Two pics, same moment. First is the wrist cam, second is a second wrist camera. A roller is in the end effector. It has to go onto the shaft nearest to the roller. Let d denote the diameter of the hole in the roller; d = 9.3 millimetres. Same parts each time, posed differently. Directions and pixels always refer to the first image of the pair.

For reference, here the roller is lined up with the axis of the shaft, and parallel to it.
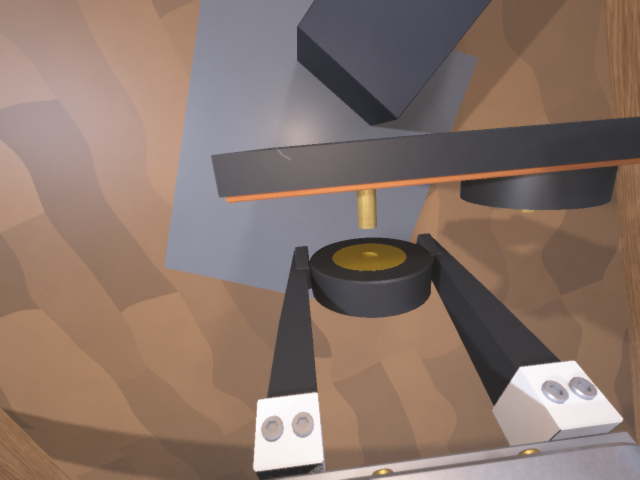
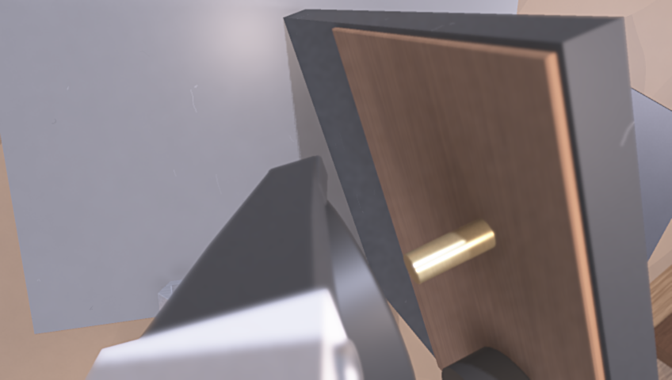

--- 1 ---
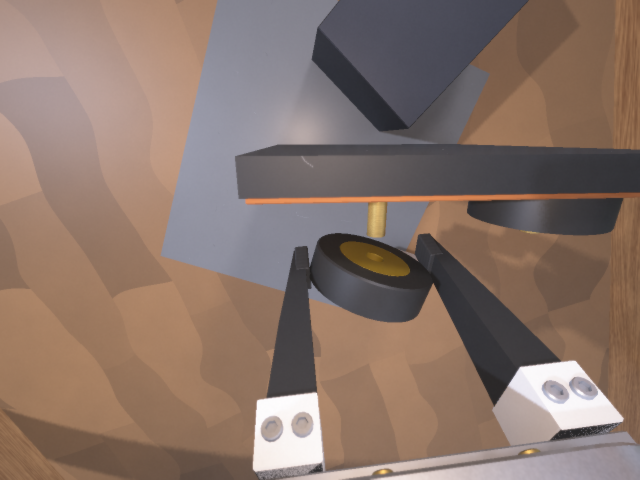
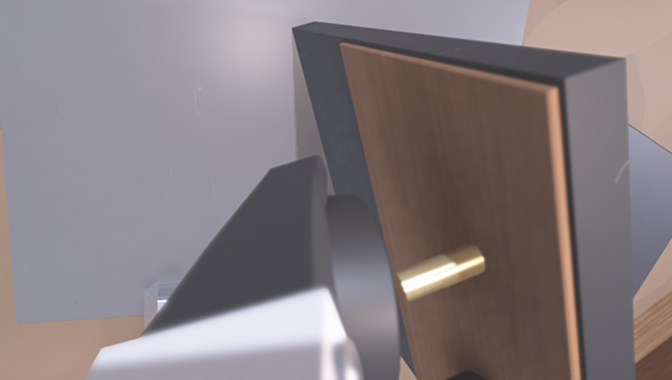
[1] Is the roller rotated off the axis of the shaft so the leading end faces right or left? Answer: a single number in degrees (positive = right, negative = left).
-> +16
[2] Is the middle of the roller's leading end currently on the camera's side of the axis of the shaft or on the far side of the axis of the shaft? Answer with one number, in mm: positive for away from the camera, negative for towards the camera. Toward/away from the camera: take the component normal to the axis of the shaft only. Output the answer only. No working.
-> -0.4
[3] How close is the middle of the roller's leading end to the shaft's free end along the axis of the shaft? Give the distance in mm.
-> 11.1 mm

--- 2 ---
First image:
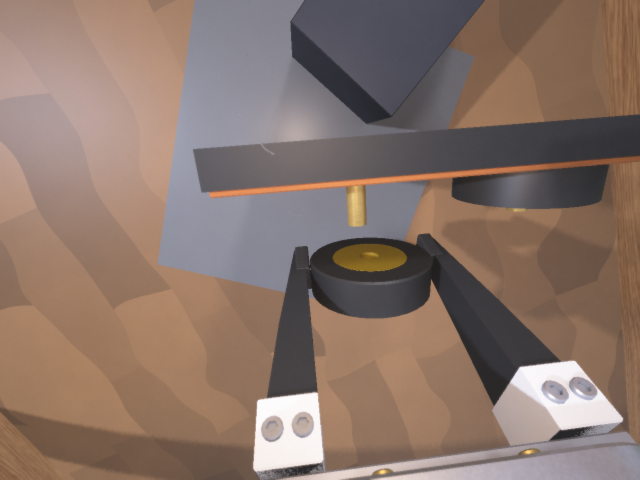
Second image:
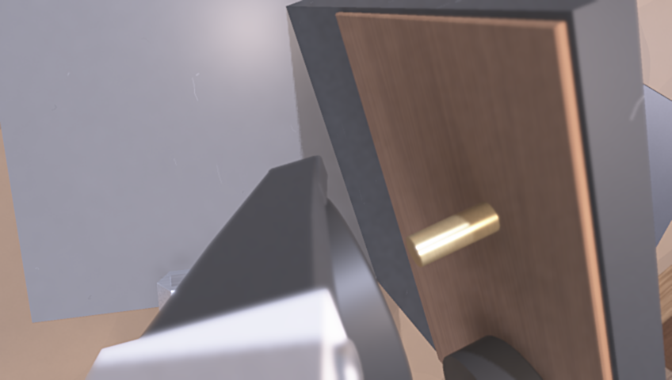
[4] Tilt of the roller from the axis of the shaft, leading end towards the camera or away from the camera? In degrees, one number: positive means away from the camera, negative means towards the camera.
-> 0
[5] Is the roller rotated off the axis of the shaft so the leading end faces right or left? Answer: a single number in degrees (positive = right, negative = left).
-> +1
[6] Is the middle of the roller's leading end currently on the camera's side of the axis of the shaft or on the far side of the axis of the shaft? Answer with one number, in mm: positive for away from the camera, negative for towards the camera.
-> +1.6
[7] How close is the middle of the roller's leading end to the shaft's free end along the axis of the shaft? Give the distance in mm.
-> 16.4 mm

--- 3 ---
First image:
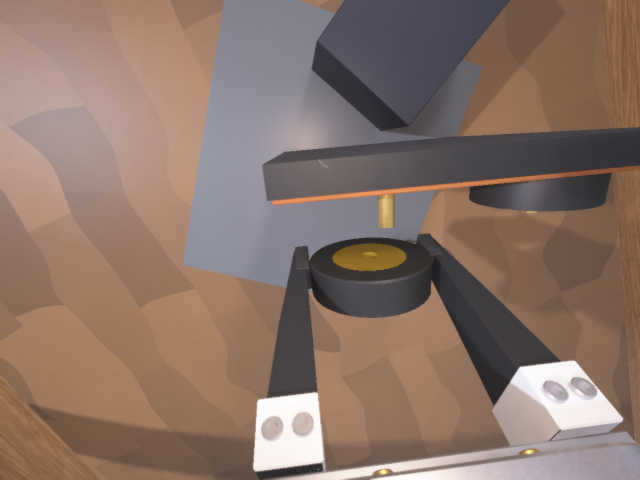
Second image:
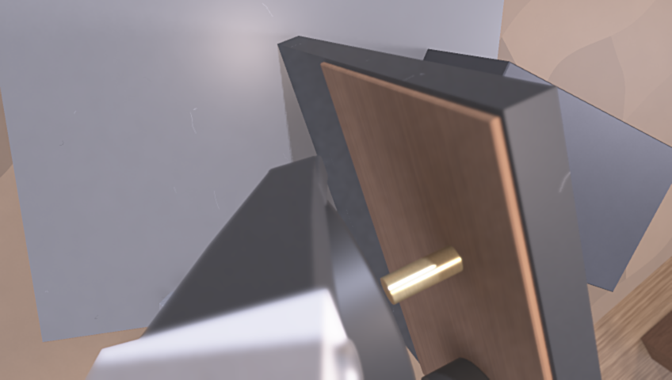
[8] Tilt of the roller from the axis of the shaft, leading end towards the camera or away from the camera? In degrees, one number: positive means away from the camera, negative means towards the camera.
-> 0
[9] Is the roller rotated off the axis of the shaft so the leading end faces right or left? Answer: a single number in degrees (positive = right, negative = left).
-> 0
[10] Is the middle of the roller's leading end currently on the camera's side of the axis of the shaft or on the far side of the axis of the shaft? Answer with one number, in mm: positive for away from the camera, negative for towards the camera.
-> -16.4
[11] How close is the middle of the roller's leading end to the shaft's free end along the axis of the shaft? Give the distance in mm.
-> 9.7 mm

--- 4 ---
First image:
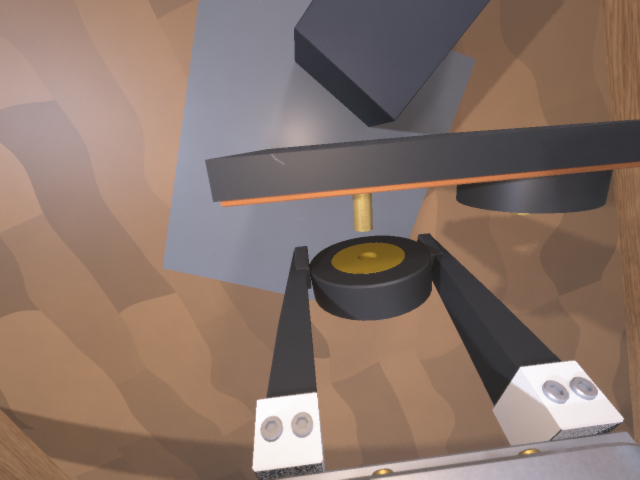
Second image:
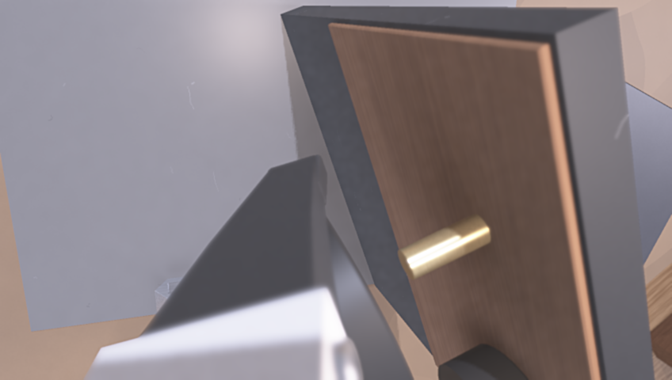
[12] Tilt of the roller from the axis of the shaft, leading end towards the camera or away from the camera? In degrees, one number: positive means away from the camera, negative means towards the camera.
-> -2
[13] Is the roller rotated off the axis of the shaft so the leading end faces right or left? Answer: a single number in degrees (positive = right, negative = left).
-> -4
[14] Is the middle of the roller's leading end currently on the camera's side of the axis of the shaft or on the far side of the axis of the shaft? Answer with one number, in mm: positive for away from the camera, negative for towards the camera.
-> +0.2
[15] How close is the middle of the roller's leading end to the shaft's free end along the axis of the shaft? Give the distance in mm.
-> 13.7 mm
